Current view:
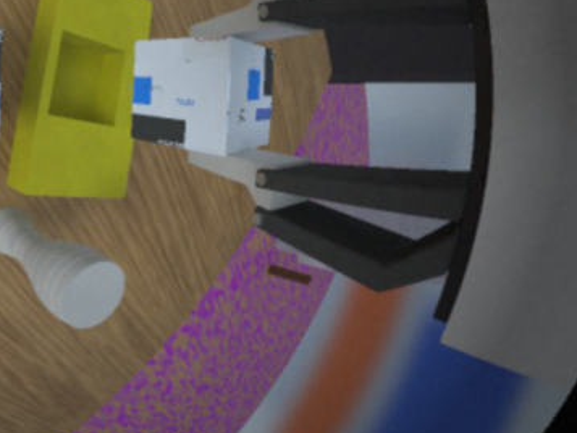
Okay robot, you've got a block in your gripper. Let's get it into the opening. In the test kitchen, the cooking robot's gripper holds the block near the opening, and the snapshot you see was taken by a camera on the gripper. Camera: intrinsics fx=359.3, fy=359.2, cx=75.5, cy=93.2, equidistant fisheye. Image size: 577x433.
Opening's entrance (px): (89, 80)
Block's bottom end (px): (163, 90)
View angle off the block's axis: 51 degrees
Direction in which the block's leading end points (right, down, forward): [-0.60, -0.06, 0.80]
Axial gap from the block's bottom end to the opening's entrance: 43.2 mm
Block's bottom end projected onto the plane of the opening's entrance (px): (111, 90)
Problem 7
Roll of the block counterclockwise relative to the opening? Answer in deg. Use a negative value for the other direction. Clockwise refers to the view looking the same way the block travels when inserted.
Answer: +10
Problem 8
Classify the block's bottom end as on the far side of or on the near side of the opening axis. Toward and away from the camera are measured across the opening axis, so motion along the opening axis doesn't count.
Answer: Far side
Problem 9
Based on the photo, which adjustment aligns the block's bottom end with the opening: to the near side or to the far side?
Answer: Near side
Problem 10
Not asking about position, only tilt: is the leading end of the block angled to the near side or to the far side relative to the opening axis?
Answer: Near side
